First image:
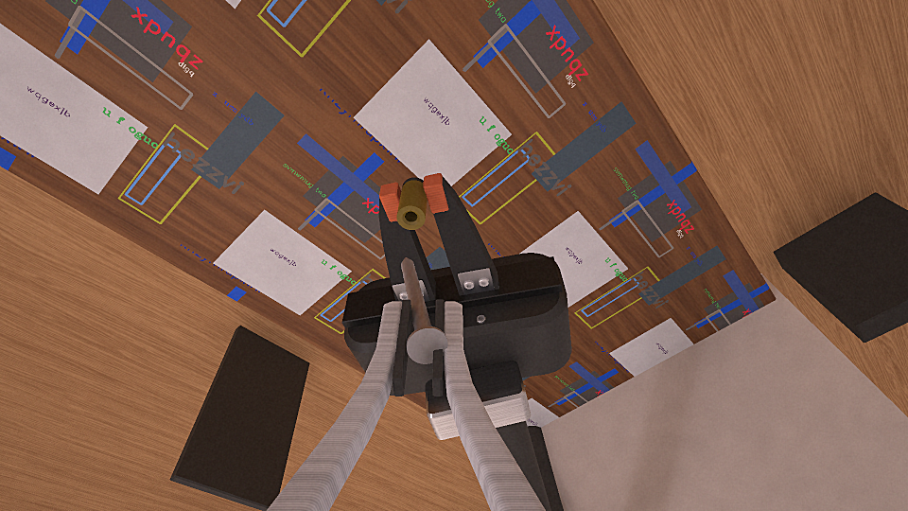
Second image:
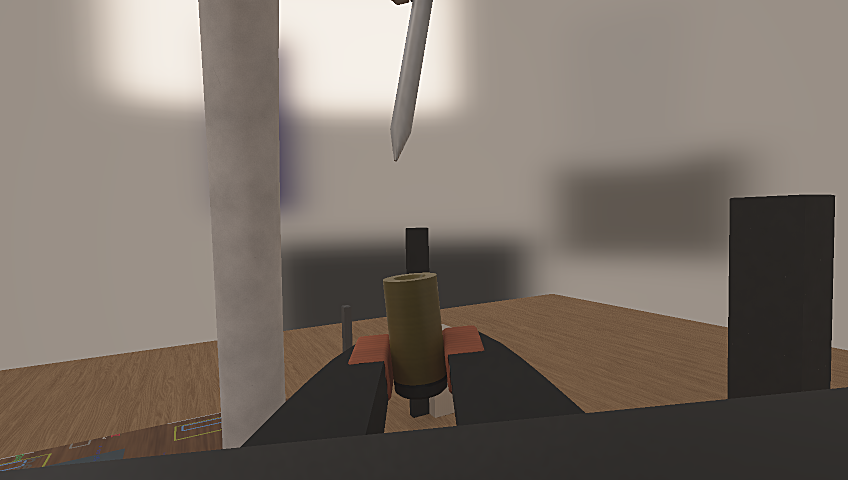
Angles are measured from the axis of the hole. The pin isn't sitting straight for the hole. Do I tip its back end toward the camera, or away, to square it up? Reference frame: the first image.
Away
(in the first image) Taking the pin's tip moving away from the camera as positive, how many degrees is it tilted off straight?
18°
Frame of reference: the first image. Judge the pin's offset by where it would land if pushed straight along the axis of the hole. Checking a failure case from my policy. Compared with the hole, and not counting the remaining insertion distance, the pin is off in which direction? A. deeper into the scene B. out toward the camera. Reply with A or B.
A
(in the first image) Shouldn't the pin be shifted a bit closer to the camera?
Yes
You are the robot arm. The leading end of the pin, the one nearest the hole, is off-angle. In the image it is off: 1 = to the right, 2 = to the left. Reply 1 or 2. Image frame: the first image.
2
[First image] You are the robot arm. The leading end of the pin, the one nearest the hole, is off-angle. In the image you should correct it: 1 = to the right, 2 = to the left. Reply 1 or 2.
1
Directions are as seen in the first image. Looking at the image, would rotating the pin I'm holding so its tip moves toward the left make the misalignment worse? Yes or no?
Yes
